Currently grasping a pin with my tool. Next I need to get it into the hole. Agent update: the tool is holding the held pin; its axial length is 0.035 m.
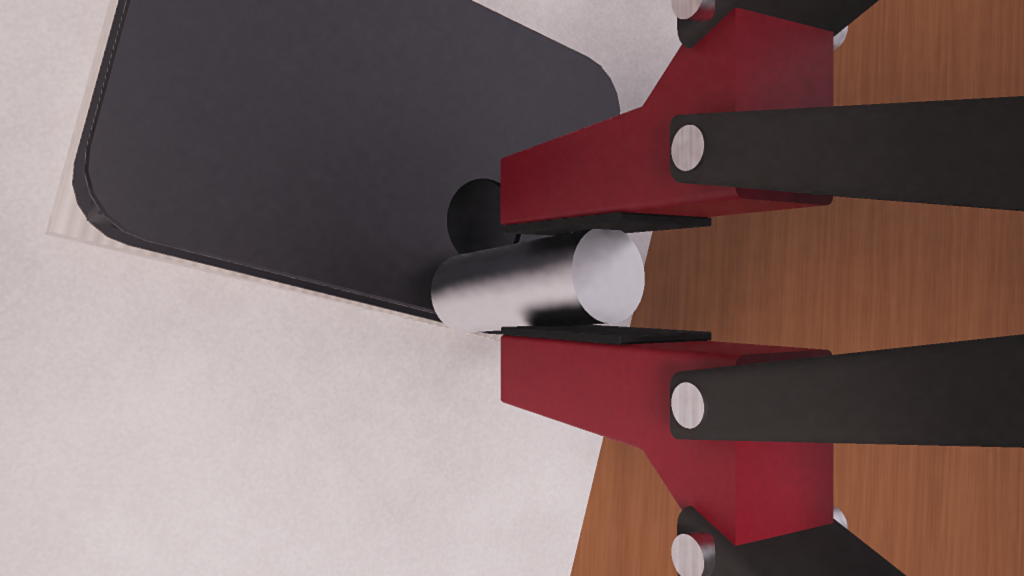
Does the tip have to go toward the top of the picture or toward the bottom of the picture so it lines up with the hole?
Up
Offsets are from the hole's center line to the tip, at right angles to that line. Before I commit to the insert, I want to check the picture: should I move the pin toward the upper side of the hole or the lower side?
Move it toward the upper side in the picture.
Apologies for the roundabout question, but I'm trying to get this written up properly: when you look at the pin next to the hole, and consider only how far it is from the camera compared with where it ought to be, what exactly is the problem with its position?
It's too close to the camera
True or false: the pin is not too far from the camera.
True
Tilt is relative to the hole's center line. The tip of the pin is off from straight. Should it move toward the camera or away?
away
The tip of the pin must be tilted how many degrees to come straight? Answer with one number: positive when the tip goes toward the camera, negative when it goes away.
-4°
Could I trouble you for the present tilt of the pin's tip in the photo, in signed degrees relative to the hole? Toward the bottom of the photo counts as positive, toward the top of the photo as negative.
+4°
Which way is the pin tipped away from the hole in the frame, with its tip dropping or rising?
dropping
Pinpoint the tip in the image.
(464, 293)
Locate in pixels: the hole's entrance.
(485, 222)
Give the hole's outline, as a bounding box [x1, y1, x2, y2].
[447, 178, 521, 265]
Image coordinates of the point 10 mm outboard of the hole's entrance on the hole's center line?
(517, 218)
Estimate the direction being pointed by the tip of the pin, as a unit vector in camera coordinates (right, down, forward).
[-0.58, 0.08, 0.81]
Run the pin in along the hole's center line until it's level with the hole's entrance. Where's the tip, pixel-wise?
(455, 293)
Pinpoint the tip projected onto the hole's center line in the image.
(495, 221)
